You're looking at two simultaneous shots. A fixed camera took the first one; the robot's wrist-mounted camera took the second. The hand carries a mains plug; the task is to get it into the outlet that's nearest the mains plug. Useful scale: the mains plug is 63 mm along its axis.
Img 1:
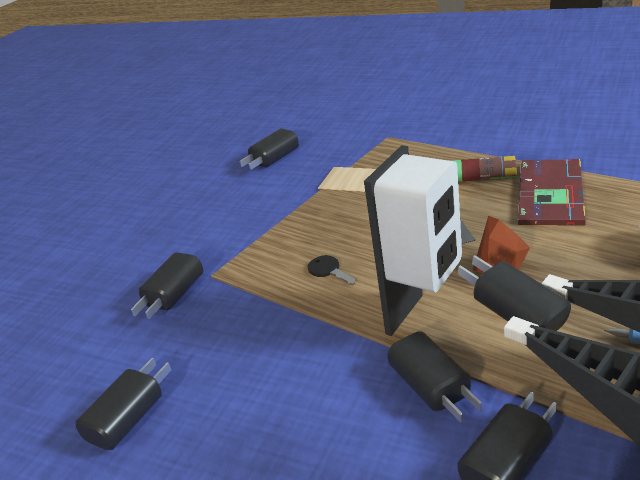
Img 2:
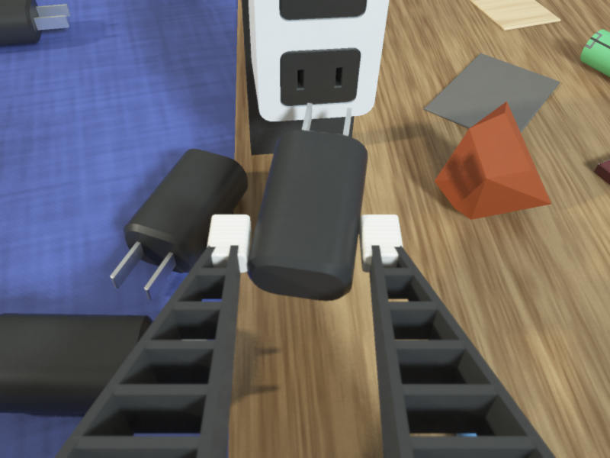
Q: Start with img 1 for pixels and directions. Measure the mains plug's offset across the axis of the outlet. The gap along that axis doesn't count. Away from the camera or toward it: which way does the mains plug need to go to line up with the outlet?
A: toward
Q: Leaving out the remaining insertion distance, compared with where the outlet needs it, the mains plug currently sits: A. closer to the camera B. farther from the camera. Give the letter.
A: B
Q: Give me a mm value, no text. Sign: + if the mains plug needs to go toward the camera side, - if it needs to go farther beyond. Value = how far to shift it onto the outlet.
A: 4.7
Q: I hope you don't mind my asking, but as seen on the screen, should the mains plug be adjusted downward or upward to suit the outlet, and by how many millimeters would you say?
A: Upward, 3.2 mm
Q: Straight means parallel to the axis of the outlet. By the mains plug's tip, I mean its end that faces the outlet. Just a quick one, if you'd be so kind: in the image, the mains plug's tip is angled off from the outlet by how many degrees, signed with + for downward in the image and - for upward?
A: -18°
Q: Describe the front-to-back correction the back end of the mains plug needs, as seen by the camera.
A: Leaning away from the camera
